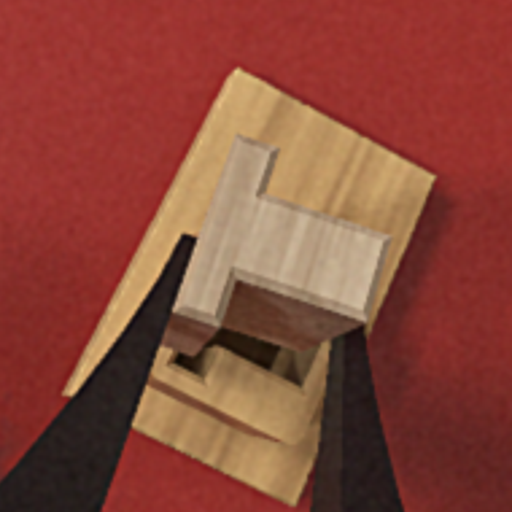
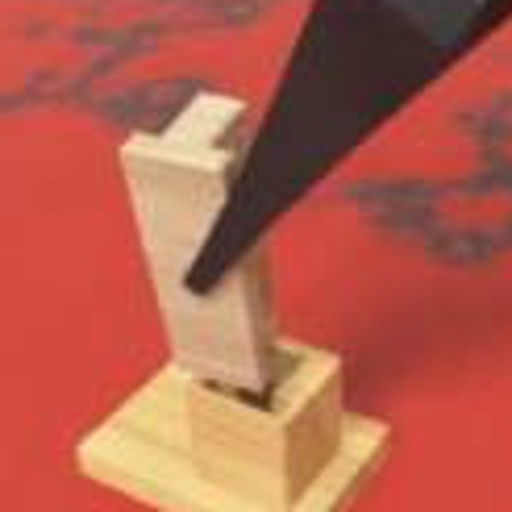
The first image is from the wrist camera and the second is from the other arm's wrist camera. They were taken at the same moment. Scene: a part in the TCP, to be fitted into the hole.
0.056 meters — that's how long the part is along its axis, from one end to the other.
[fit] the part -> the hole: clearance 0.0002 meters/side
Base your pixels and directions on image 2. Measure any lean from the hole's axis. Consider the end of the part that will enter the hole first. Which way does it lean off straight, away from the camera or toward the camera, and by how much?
Away from the camera, 8°
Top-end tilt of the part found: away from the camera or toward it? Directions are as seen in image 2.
The top end is tilted 8° toward the camera.
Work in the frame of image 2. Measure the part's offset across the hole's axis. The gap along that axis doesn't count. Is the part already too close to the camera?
Yes
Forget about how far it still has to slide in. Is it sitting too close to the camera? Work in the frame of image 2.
Yes
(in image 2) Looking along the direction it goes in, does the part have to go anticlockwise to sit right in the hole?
No
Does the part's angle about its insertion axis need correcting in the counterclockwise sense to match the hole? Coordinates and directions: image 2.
No.
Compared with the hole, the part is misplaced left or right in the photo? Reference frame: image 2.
Left
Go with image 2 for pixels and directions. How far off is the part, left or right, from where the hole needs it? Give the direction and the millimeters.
4.7 mm left
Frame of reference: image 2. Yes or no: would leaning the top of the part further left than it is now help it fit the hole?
no
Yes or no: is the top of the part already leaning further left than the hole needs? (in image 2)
yes
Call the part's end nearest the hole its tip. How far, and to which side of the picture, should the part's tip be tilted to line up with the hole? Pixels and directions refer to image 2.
5° to the left
